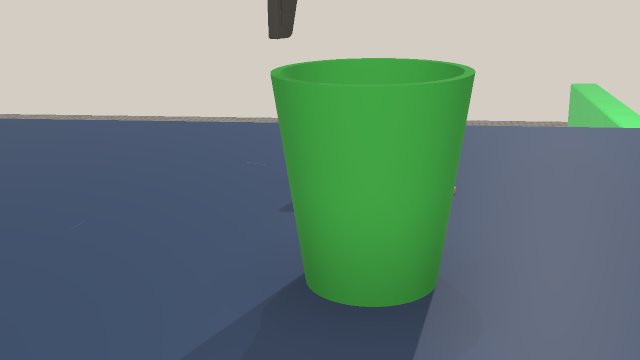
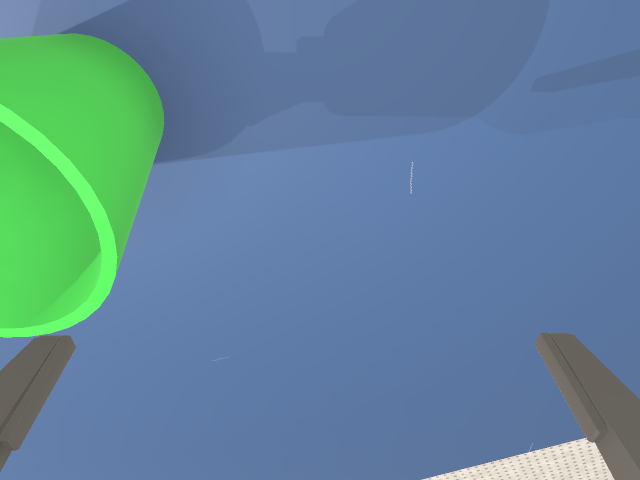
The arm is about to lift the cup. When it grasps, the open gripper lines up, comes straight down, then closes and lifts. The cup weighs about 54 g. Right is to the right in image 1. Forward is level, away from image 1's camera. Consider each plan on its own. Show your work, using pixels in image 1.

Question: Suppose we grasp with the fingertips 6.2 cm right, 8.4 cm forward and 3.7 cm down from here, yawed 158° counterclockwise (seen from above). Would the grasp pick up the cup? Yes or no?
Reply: Open fingertips: [228, 135] and [452, 104]
Their height above the table: 5.6 cm
Way in: clear.
The fingers overlap it by 2.5 cm from their tips.
They meet a corner or a slope.
That's too steep for friction to hold.
Answer: No

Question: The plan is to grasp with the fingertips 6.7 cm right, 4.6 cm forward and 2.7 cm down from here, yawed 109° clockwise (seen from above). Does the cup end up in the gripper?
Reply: Open fingertips: [289, 92] and [480, 140]
Their height above the table: 6.6 cm
Way in: clear.
The fingers overlap it by 1.5 cm from their tips.
Width at the pads: 7.1 cm
Once gripped, the pads press on it head-on.
Weight: about 54 g
Center of mass: [371, 184], 0.3 cm horizontally from the middle of where it's gripped
The pads can hold that.
Answer: Yes

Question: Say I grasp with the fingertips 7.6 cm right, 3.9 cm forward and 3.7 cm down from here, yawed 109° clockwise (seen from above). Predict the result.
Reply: Open fingertips: [311, 118] and [514, 178]
Their height above the table: 5.7 cm
Way in: clear.
The fingers overlap it by 2.4 cm from their tips.
Width at the pads: 7.1 cm
Once gripped, the pads press on it head-on.
Weight: about 54 g
Center of mass: [371, 184], 0.5 cm horizontally from the middle of where it's gripped
The pads can hold that.
Answer: It's held firmly, and lifts cleanly.

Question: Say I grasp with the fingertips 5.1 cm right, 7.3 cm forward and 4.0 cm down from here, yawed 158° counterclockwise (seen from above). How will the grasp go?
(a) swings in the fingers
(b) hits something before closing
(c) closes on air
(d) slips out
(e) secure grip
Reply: Open fingertips: [196, 151] and [432, 116]
Their height above the table: 5.3 cm
Way in: clear.
The fingers overlap it by 2.8 cm from their tips.
They meet a corner or a slope.
That's too steep for friction to hold.
Answer: d
